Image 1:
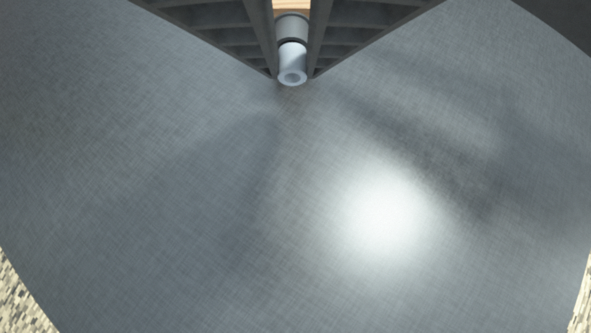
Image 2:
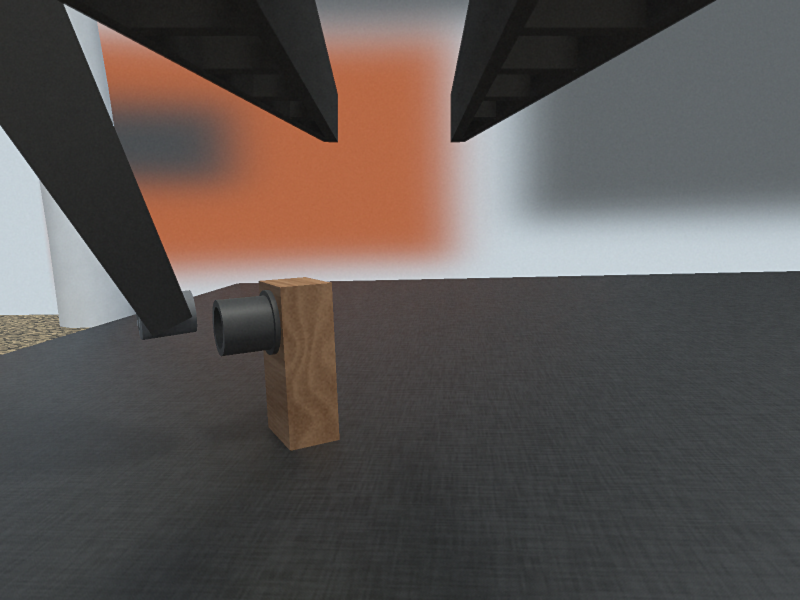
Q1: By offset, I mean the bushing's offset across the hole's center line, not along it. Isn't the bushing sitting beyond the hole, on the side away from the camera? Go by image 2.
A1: No
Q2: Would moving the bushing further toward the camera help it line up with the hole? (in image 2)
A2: No
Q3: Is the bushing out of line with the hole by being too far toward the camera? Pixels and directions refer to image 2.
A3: Yes
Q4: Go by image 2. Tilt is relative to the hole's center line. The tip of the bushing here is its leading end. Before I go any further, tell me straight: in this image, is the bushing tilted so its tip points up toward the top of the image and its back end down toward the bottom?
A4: Yes
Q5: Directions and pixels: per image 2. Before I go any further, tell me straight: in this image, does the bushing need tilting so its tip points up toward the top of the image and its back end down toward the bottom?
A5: No
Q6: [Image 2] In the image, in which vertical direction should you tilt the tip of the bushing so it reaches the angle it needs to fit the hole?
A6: Down
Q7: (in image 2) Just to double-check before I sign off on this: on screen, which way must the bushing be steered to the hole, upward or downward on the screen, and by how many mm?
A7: Downward, 7 mm
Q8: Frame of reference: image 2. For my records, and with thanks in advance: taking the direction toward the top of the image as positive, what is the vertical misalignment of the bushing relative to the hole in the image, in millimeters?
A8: +7 mm
